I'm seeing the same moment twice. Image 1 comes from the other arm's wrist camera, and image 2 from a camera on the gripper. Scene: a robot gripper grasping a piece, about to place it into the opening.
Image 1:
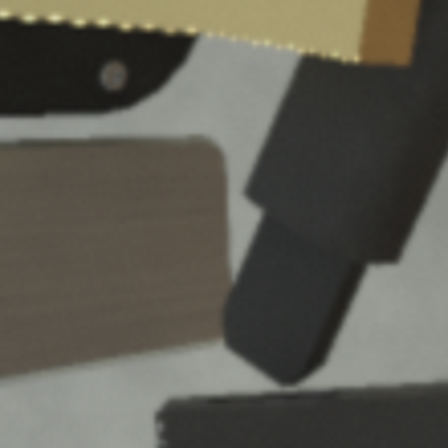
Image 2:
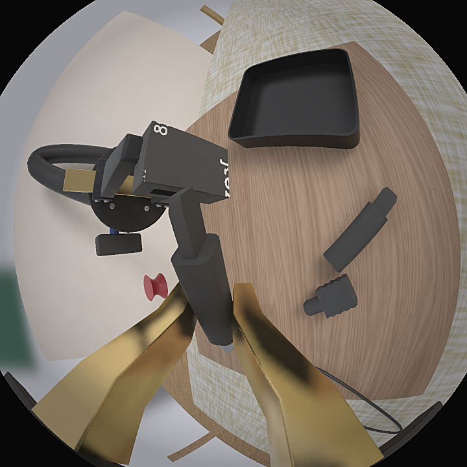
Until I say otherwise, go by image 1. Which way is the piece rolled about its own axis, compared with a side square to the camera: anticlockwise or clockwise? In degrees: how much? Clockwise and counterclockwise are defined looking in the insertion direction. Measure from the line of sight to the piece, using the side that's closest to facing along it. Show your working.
Across its tip, its midline runs from (232, 346) to (290, 387)
Square to the camera, that would run from (224, 350) to (297, 382)
So it's rolled about 30° clockwise
Answer: 30° clockwise

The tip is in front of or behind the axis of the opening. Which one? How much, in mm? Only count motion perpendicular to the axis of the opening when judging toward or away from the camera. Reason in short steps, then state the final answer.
Image 1: tip at (260, 366), opening at (273, 397)
Image 2: tip at (181, 191), opening at (170, 193)
Let g be the gap along the axis, d the offset away from image 1's camera, and s the offset to the right in image 1
s ≈ -1.3 mm
In image 1 it looks 4.0 mm out along the axis: 0.99 g + 0.1 d = 4.0
In image 2 it looks 3.5 mm across the axis (right is positive): 0.39 d + 0.92 s = 3.5
Solving: g = 2.8 mm, d = 12.0 mm
Answer: 12.0 mm behind

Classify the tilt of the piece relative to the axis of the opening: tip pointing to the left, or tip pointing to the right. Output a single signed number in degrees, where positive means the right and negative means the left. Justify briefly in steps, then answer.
Tip at (260, 366)
30 mm back along its center line: (353, 152)
If it were straight, that would be at (249, 130)
The difference has a component of 100.9 px to the right
At about 8.07 px/mm, that's 100.9 / 8.07 = 12.5 mm
Its rear end leans asin(12.5 / 30) = 25° that way, so its tip points to the left
Answer: -25

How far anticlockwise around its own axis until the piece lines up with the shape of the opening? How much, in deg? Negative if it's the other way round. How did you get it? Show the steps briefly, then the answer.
Across its tip, its midline runs from (232, 346) to (290, 387)
Matched to the opening, that would run from (223, 351) to (298, 381)
So it's rolled about 34° clockwise
Answer: 34

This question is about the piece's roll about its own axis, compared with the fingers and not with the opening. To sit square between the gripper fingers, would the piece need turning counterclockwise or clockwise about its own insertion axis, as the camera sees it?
Clockwise

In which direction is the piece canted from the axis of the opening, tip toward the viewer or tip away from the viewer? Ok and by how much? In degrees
19° away
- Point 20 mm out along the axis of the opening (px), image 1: (264, 227)
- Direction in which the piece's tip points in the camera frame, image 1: [-0.42, 0.87, 0.26]
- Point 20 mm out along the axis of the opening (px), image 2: (170, 248)
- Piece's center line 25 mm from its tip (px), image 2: (199, 259)
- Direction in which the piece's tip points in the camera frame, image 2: [-0.13, -0.88, -0.45]
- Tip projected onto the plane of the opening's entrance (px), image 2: (182, 183)
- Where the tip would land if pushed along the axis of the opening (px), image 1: (262, 388)

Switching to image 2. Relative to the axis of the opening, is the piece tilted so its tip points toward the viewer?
Yes

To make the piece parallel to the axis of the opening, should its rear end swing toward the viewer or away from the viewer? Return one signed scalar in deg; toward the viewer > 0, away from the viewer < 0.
27
